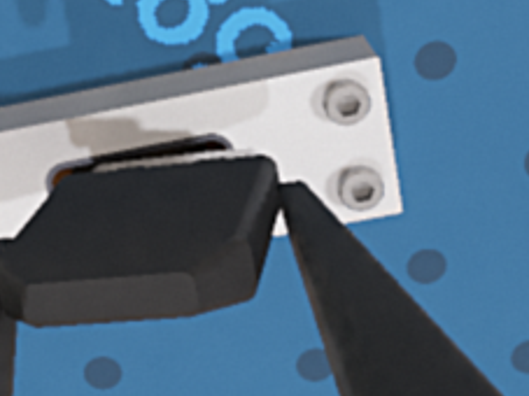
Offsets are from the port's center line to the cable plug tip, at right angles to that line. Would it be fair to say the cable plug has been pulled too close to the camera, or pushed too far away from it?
pulled
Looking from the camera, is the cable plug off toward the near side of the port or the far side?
Near side
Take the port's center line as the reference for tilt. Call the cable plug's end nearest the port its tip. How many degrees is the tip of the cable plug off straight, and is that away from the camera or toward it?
8°, away from the camera
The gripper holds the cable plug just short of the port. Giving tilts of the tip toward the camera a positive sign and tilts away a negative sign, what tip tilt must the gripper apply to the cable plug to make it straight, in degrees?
+8°
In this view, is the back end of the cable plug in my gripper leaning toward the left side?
Yes
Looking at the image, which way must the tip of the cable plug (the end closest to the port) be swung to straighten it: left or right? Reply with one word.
left
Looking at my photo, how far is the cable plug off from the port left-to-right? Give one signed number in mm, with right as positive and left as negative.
+5 mm
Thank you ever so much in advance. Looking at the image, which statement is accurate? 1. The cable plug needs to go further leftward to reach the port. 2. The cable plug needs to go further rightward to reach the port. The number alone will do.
1
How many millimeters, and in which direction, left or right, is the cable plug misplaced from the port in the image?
5 mm, right
